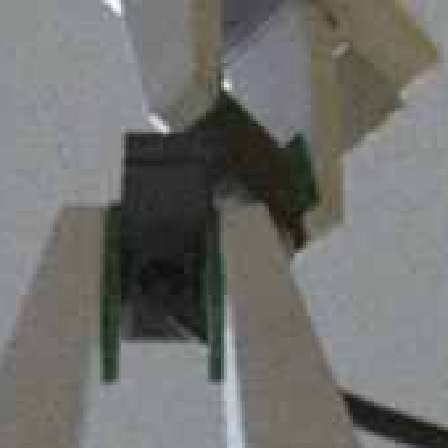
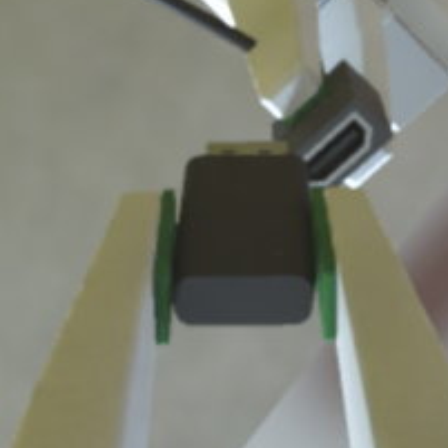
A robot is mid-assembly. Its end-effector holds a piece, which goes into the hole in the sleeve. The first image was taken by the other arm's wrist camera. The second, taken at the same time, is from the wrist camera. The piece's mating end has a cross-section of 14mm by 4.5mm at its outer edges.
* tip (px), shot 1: (254, 236)
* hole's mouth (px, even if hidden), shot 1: (162, 197)
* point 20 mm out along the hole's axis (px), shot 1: (162, 142)
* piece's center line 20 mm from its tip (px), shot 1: (244, 186)
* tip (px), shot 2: (247, 152)
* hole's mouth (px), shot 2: (334, 154)
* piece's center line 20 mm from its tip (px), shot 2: (245, 206)
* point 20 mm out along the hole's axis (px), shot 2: (344, 202)
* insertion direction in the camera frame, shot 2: [-0.03, -0.36, 0.93]
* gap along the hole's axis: 6.1 mm
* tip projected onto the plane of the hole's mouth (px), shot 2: (246, 139)
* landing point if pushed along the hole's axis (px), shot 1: (256, 255)
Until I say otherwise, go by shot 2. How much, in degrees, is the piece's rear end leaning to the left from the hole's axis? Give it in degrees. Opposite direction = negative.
2
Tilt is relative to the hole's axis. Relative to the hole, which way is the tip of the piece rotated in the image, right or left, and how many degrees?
Right, 2 degrees
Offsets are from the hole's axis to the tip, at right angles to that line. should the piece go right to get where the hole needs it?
yes
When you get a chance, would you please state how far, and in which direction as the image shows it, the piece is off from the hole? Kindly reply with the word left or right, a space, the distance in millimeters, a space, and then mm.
left 15.5 mm
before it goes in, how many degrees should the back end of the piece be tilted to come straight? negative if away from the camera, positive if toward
+2°
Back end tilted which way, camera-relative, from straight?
Away from the camera.
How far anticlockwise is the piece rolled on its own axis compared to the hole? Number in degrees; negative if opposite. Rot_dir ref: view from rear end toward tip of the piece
-44
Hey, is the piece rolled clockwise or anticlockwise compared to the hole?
clockwise
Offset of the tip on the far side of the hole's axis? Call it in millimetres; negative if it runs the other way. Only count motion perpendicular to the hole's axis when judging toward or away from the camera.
-5.0
